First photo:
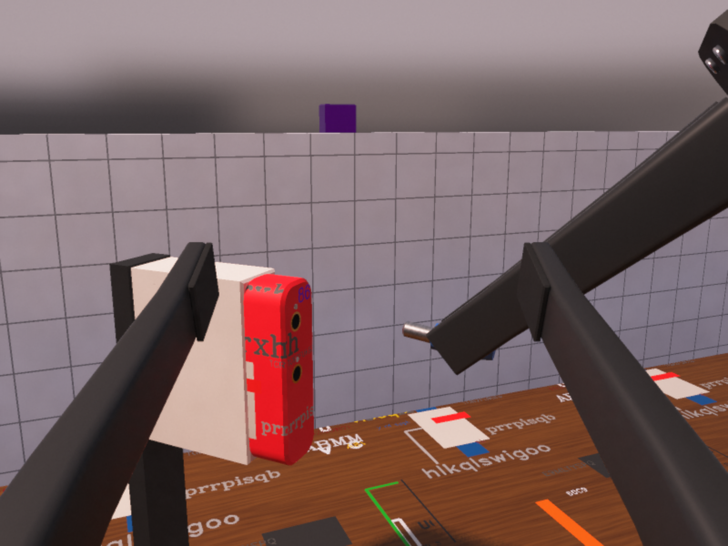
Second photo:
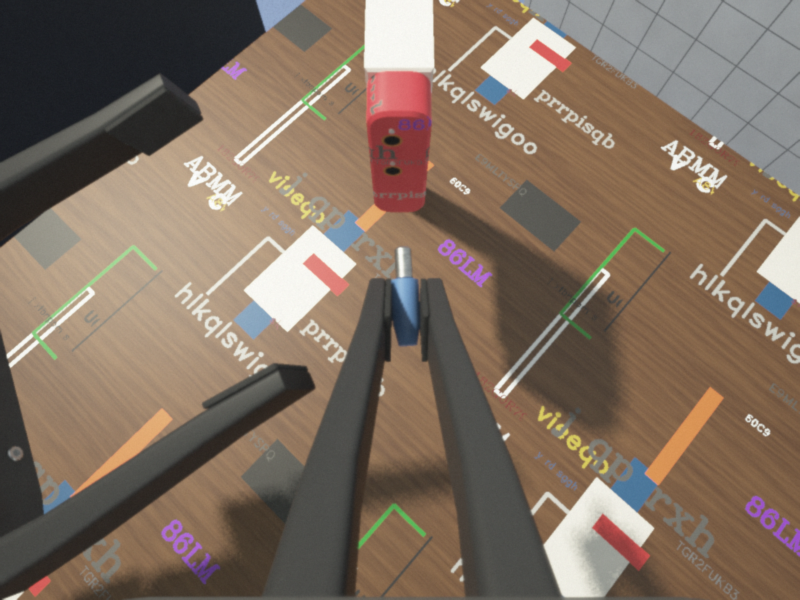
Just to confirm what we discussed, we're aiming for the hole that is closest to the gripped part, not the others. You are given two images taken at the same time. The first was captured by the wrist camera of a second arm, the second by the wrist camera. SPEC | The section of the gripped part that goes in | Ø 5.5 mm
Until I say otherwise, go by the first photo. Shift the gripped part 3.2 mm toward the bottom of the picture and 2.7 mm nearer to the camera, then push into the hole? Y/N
No. Swing the gripped part's rear end 6° toward the top of the picture and 5° nearer to the camera, pivoting on its tip. Then make that move, and slide it straight in.
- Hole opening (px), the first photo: [295, 321]
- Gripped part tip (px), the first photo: [403, 328]
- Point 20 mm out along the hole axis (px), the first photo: [344, 328]
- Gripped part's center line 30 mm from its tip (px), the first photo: [489, 350]
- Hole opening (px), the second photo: [392, 140]
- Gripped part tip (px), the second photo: [402, 247]
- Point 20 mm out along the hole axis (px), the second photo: [391, 192]
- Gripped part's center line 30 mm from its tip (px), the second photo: [407, 340]
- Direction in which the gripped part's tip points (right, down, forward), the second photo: [-0.05, -0.99, 0.16]
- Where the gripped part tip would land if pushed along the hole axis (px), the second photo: [402, 137]
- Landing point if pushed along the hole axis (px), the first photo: [300, 313]
